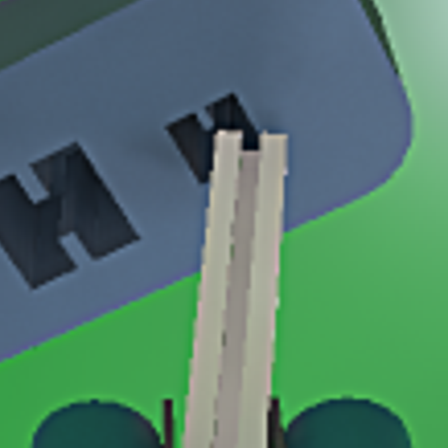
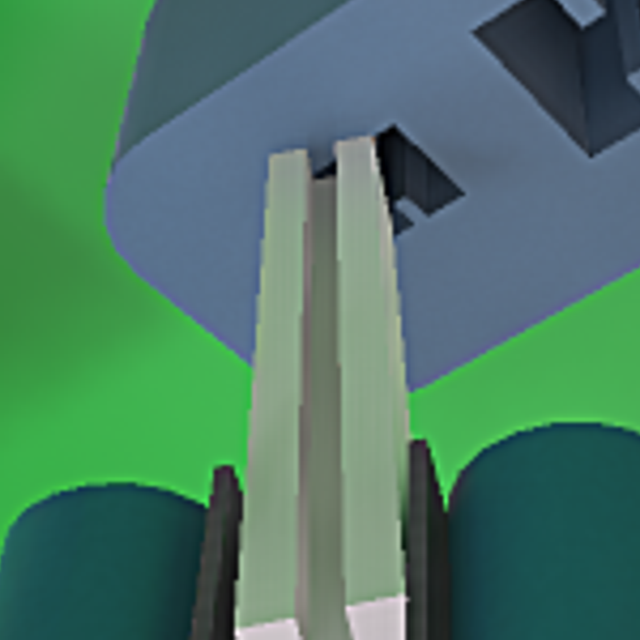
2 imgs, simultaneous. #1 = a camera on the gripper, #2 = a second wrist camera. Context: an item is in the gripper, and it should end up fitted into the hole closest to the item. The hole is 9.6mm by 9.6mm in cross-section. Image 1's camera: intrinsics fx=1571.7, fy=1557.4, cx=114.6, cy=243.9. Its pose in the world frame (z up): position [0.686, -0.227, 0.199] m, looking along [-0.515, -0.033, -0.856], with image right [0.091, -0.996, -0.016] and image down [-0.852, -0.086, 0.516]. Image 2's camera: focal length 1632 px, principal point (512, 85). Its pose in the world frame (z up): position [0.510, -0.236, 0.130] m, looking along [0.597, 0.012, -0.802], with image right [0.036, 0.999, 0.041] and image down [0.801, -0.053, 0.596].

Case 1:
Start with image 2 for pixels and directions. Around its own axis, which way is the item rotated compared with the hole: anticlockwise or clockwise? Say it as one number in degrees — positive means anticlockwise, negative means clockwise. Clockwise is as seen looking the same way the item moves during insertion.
-28

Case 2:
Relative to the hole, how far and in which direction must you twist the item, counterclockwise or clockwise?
Twist it 28° counterclockwise.

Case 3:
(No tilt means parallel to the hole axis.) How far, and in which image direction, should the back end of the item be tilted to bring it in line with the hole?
2° to the left

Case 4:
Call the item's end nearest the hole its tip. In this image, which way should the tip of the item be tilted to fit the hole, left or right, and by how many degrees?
Right, 2 degrees

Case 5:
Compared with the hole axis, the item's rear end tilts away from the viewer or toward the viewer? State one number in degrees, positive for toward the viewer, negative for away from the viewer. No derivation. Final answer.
+16
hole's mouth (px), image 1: (217, 139)
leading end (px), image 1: (251, 158)
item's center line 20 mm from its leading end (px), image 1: (241, 275)
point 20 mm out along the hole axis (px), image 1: (224, 220)
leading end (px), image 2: (331, 191)
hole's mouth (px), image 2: (385, 187)
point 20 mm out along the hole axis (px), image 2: (379, 362)
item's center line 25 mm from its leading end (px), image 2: (333, 344)
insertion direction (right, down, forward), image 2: [-0.04, -0.60, 0.80]
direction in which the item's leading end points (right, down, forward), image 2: [-0.11, -0.36, 0.93]
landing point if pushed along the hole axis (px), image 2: (332, 178)
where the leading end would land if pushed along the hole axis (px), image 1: (250, 151)
